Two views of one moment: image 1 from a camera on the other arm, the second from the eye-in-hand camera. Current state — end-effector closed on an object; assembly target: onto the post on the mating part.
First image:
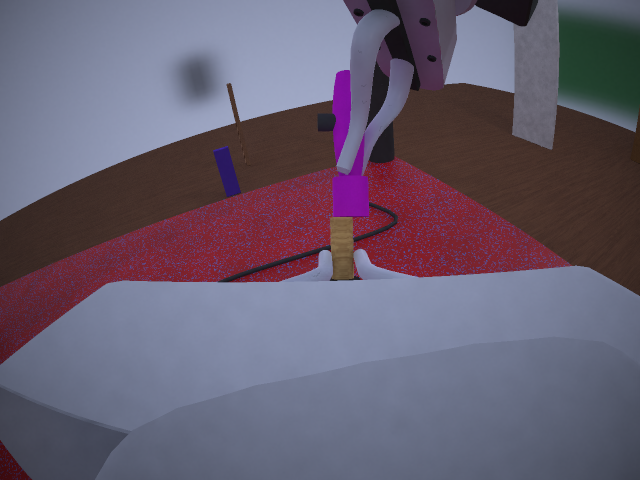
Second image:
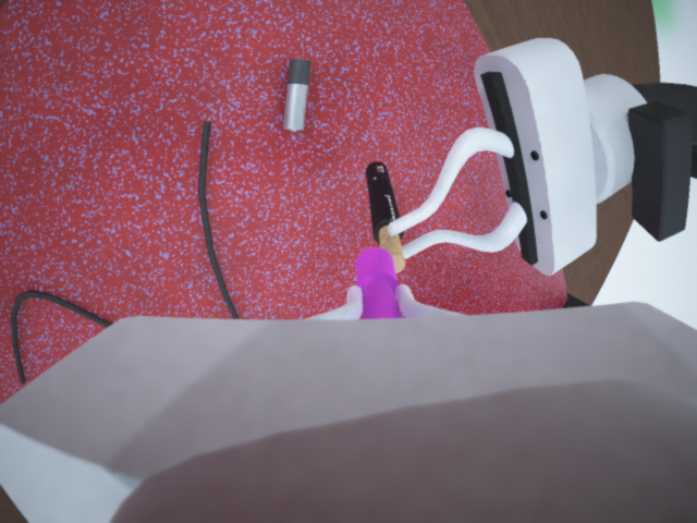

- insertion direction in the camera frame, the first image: [0.03, 1.00, 0.03]
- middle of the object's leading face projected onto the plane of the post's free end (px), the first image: (351, 217)
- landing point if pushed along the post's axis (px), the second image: (374, 262)
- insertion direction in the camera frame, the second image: [0.00, -0.58, 0.81]
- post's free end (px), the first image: (341, 217)
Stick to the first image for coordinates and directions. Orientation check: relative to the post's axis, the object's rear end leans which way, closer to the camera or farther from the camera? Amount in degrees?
closer, 1°
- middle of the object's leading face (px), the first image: (351, 217)
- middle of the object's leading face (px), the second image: (374, 262)
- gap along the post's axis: 0 mm
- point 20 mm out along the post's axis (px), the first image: (339, 172)
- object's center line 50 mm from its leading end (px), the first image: (347, 113)
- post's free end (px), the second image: (394, 265)
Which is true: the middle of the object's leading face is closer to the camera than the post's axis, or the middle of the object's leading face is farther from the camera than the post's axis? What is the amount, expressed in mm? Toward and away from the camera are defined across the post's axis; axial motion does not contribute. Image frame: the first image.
farther, 8 mm
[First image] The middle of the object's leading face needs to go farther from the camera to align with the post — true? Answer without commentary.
no
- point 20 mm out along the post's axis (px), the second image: (399, 294)
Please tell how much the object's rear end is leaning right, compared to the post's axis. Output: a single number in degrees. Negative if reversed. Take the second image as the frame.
+1
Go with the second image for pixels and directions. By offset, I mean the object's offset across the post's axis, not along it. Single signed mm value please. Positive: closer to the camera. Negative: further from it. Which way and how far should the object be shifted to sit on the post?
-3
